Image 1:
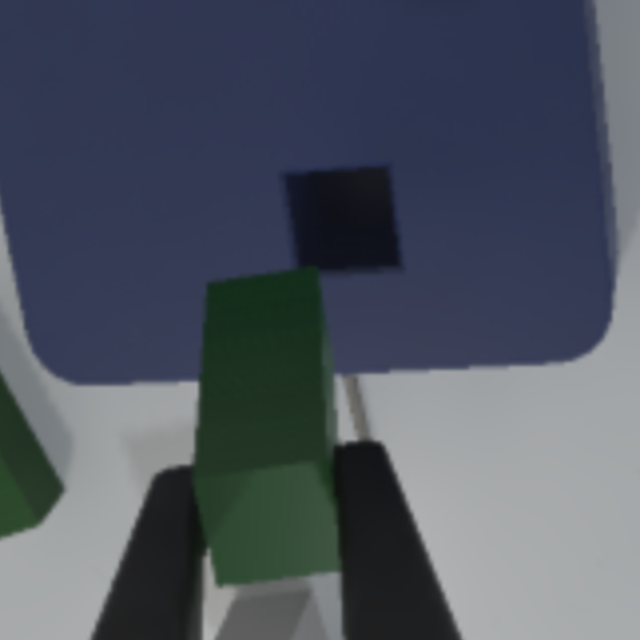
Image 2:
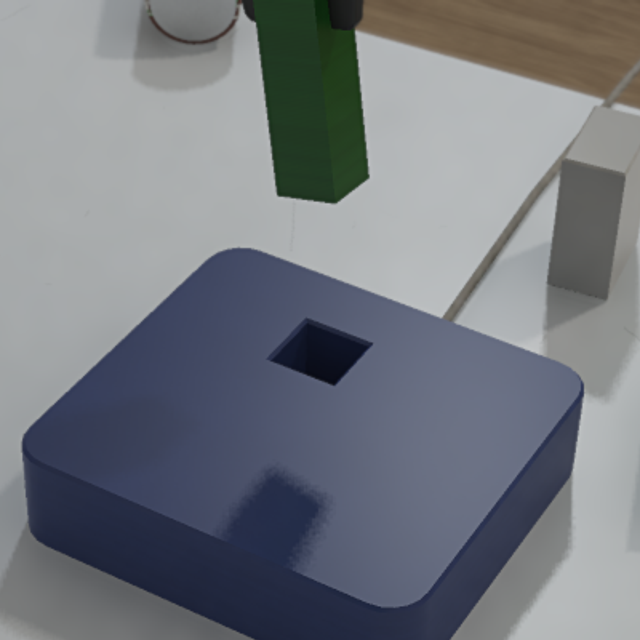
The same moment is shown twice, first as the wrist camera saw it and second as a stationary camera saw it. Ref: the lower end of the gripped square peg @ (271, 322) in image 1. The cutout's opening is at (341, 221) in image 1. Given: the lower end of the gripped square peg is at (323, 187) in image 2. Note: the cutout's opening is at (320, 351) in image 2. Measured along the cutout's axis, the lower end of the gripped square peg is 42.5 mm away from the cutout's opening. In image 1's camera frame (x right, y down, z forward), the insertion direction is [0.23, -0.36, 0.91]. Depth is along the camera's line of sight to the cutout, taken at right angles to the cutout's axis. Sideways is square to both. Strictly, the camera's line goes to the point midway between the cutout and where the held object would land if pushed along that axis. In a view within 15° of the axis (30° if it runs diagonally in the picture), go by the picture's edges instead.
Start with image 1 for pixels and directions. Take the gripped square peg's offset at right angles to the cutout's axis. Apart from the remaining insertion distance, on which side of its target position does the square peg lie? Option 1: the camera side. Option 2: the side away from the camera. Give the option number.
1
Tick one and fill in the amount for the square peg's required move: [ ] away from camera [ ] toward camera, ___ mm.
Away from camera, 1.0 mm
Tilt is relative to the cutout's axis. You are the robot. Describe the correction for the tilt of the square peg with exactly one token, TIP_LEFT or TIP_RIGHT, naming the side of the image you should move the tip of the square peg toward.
TIP_RIGHT
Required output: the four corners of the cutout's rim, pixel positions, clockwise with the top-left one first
(282, 175), (386, 167), (399, 267), (298, 274)
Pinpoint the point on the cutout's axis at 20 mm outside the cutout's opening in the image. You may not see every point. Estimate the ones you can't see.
(312, 269)
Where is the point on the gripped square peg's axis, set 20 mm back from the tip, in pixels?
(271, 405)
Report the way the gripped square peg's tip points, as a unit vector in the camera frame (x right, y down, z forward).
[0.00, -0.44, 0.90]
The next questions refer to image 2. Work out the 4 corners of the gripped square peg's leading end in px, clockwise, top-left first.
(276, 196), (311, 170), (369, 178), (335, 204)
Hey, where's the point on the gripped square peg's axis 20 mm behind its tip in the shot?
(312, 90)
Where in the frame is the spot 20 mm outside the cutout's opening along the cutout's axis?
(322, 275)
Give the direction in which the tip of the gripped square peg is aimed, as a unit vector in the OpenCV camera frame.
[0.10, 0.86, 0.50]
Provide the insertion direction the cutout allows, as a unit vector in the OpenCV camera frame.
[-0.03, 0.74, 0.67]
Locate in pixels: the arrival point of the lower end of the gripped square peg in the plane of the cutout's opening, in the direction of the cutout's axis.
(317, 355)
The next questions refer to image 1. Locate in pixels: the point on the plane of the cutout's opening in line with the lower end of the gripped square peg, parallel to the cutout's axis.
(339, 212)
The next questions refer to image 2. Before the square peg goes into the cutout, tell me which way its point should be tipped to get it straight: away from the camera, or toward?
Away
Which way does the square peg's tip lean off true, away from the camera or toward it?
Toward
